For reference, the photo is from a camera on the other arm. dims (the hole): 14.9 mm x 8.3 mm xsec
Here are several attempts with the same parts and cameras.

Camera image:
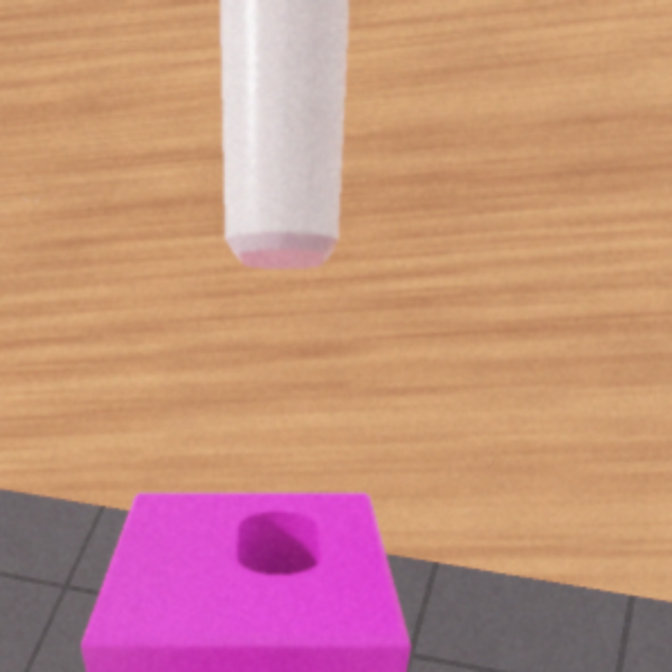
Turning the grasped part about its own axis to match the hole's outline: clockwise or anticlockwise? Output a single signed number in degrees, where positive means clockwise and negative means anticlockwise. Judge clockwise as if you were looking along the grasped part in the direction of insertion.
-2
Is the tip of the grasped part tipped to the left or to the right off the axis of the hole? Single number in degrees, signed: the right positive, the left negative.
0
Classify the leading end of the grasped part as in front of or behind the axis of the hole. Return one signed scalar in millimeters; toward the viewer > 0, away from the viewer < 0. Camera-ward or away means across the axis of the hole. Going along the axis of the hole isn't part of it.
3.2
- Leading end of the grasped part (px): [282, 260]
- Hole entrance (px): [278, 541]
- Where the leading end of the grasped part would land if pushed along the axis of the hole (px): [279, 555]

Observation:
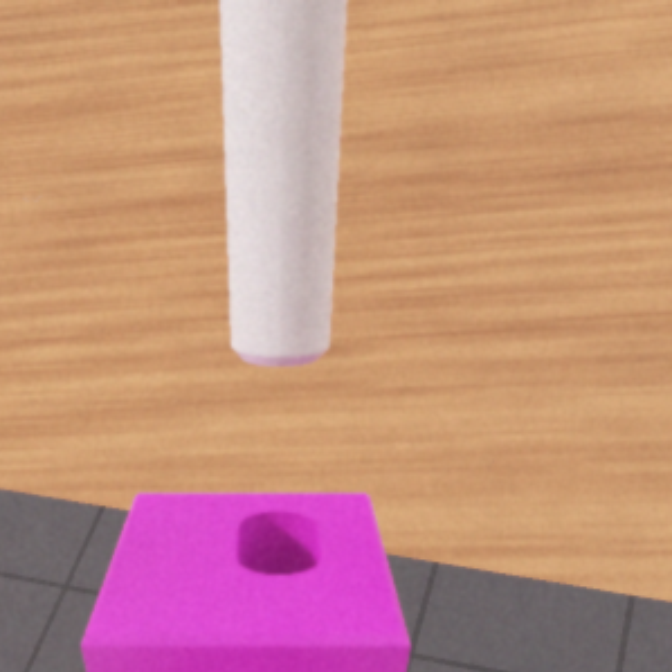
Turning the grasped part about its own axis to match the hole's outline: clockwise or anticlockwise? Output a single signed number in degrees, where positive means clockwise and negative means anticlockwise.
0
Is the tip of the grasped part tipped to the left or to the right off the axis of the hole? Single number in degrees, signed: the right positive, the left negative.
0
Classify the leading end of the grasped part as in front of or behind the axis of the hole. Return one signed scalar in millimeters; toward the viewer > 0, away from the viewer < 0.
0.0
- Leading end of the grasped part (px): [279, 347]
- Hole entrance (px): [278, 541]
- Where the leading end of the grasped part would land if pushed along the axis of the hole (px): [278, 541]

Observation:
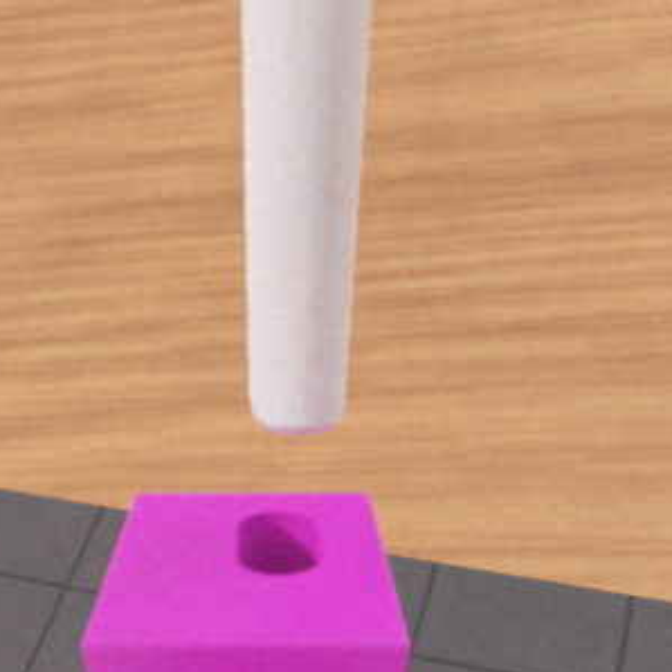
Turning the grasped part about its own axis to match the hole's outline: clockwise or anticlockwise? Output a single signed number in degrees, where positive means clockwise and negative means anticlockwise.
4
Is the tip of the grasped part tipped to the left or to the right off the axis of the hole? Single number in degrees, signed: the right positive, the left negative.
0
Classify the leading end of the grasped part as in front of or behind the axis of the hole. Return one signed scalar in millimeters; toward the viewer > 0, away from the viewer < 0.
-1.0
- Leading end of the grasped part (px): [294, 412]
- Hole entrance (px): [278, 541]
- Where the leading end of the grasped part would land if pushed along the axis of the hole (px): [292, 537]

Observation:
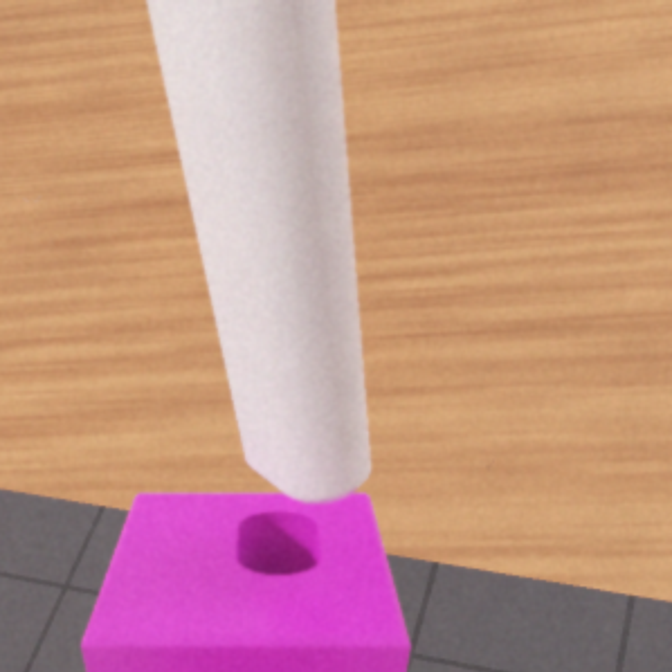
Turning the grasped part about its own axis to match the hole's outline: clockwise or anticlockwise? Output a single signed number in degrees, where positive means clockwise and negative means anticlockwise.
27
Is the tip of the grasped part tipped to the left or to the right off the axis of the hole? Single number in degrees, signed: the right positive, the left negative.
11
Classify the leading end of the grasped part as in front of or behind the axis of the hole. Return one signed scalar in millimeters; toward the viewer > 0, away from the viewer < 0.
3.2
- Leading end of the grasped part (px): [307, 471]
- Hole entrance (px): [278, 541]
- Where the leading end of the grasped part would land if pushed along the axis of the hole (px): [304, 555]

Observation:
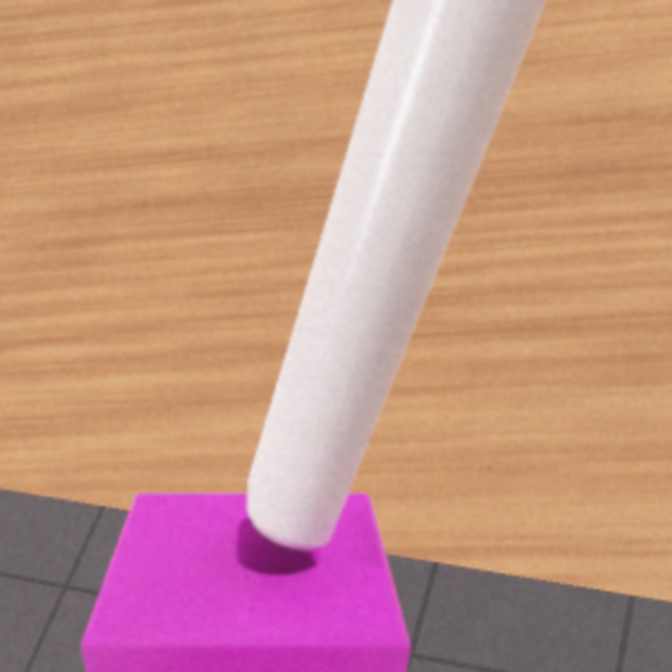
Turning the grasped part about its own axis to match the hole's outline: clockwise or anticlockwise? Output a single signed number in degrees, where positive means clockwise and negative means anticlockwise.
1
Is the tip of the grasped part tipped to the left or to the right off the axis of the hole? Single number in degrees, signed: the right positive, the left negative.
-19
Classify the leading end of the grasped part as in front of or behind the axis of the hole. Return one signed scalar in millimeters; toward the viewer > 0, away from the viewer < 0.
2.8
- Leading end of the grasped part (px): [285, 516]
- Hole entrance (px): [278, 541]
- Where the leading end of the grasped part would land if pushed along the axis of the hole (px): [284, 553]

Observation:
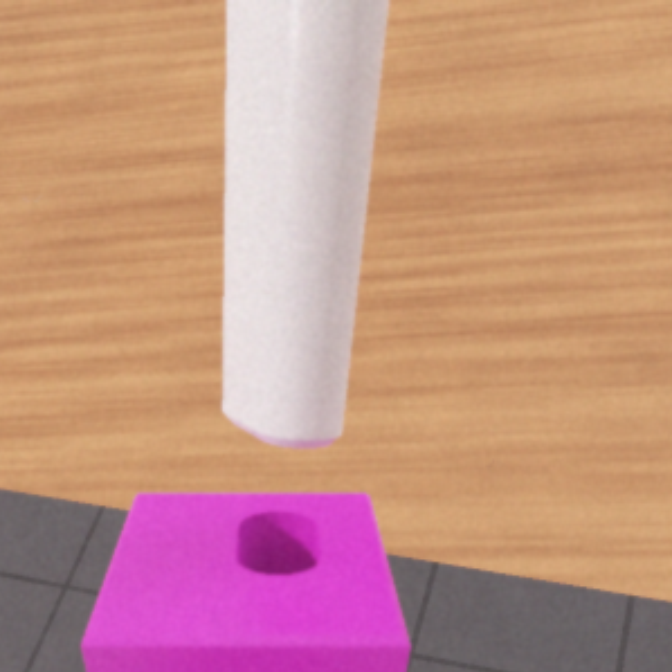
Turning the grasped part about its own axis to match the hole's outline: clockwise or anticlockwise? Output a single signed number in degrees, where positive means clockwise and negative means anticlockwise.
24
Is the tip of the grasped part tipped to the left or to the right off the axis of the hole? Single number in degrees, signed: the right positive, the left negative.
-3
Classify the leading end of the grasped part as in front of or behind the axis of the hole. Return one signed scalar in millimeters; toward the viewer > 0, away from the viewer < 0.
-0.1
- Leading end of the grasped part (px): [279, 430]
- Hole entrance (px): [278, 541]
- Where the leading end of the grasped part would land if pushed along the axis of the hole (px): [278, 540]

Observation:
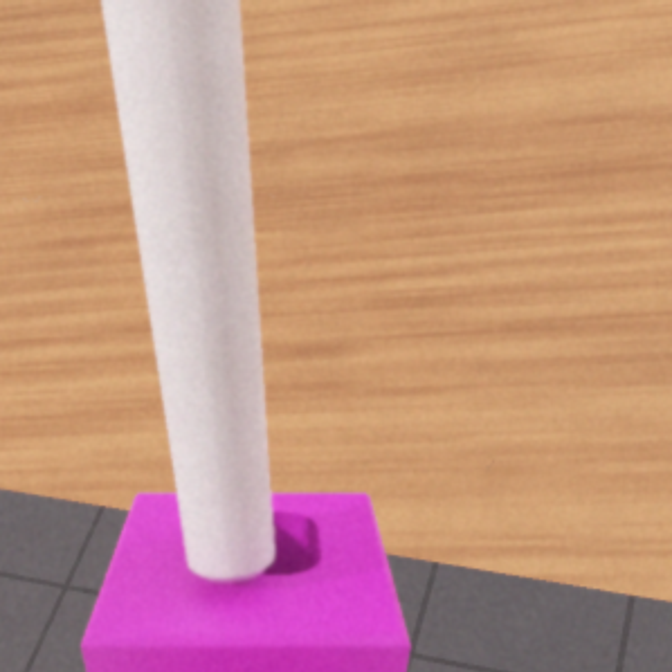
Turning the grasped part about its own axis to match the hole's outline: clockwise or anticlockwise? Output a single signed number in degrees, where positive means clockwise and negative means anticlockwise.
2
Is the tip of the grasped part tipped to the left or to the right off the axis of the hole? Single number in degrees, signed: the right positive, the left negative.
4
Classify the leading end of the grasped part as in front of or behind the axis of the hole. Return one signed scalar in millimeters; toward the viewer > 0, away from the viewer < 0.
4.7
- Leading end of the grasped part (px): [232, 549]
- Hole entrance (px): [278, 541]
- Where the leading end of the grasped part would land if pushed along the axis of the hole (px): [232, 562]
